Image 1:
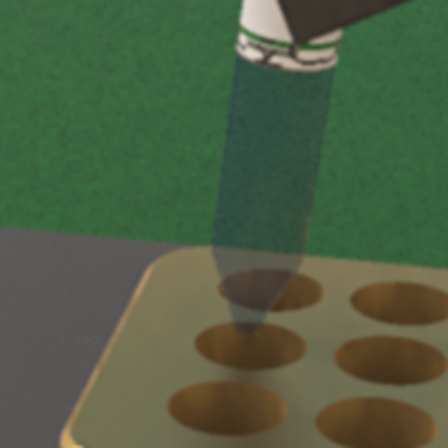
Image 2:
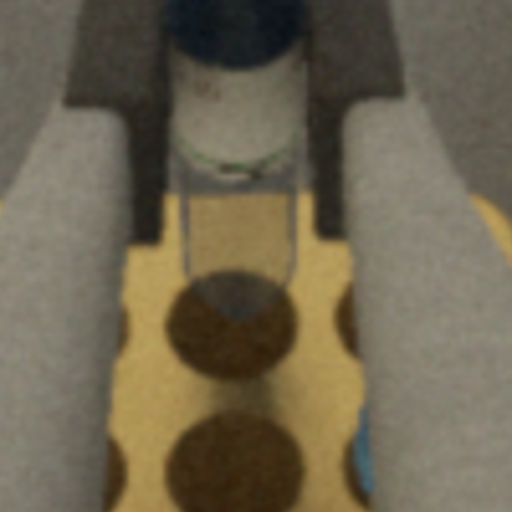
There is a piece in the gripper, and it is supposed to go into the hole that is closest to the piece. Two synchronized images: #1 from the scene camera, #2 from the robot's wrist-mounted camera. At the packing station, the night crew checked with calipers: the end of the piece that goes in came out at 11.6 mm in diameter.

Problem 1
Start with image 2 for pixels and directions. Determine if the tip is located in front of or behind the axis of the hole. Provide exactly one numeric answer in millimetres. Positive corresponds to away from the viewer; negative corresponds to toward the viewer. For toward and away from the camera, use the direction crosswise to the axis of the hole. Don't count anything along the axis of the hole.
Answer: 1

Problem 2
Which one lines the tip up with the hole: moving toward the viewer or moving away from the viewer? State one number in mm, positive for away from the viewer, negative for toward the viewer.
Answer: -1

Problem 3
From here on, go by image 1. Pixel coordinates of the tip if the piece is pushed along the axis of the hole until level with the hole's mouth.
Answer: (244, 341)

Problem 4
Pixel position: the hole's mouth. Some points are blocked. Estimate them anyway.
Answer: (250, 345)

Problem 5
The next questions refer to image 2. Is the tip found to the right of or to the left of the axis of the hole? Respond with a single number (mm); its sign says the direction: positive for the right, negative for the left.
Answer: 1

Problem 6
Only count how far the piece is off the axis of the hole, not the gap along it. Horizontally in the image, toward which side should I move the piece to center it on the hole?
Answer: The left.

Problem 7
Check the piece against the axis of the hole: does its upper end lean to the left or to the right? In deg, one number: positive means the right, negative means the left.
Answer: 1

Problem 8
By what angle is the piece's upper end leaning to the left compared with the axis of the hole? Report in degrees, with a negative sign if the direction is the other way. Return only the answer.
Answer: -1

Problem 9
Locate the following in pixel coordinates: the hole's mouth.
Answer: (232, 324)

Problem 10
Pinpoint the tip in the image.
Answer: (240, 308)

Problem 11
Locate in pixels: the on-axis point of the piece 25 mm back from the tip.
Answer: (238, 184)

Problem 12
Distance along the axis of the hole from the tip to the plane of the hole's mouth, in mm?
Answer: 2 mm

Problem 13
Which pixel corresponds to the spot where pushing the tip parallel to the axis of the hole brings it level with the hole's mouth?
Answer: (240, 317)

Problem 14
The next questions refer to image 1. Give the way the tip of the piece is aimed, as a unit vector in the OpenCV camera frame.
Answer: [-0.10, 0.81, 0.57]

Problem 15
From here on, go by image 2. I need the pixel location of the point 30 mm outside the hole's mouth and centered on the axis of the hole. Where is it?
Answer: (222, 152)

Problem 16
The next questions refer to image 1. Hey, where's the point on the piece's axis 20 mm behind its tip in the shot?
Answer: (268, 177)

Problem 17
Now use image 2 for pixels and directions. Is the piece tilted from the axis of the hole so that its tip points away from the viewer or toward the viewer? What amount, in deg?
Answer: 5° away

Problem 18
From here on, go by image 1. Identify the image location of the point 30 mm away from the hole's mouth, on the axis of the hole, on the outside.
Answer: (264, 111)

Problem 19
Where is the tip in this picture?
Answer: (245, 329)
